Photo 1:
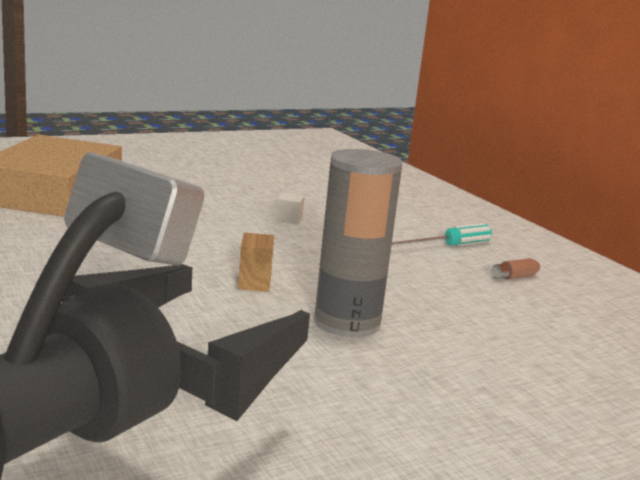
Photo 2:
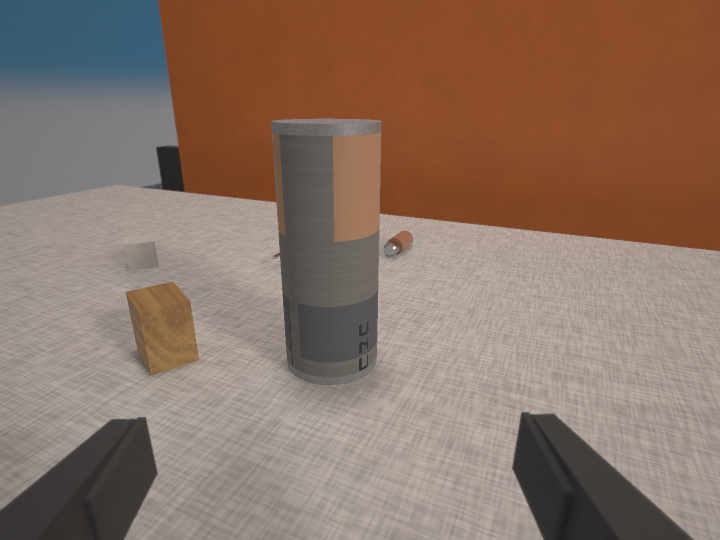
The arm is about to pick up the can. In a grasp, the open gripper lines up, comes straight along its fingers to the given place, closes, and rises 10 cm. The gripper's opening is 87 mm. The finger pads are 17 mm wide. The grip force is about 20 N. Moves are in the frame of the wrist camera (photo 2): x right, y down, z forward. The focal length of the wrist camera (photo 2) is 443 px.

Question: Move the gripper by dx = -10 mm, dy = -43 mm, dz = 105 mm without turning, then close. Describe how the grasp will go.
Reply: The fingers miss it, and close on air.

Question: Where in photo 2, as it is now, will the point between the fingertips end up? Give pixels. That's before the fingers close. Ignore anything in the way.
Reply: [327, 267]

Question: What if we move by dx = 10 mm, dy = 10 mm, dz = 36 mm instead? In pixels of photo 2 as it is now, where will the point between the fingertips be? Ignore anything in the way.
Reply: [373, 429]

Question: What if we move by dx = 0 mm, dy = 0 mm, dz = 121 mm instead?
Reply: [348, 350]
